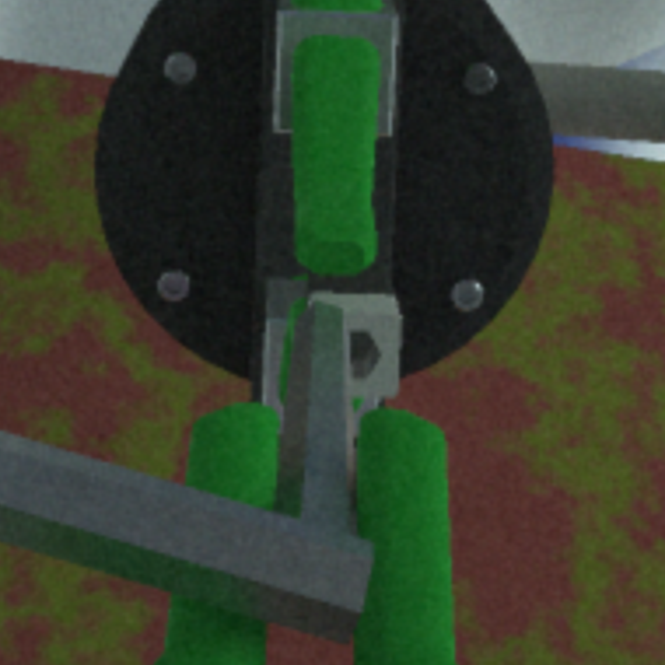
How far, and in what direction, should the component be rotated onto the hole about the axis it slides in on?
14.1 degrees counterclockwise

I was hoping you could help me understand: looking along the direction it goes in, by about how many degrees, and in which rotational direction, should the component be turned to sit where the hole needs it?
14.1° counterclockwise

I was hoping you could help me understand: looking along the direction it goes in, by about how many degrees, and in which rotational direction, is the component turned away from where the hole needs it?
14.1° clockwise

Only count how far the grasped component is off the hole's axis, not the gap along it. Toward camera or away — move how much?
5.6 mm away from the camera.

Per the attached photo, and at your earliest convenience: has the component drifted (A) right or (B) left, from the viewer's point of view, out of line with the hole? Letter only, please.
B

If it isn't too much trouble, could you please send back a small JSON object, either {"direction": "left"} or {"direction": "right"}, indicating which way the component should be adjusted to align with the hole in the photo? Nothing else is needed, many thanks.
{"direction": "right"}

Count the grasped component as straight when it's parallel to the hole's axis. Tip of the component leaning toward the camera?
No

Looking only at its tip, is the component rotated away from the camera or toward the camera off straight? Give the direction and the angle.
Away from the camera, 4.5°
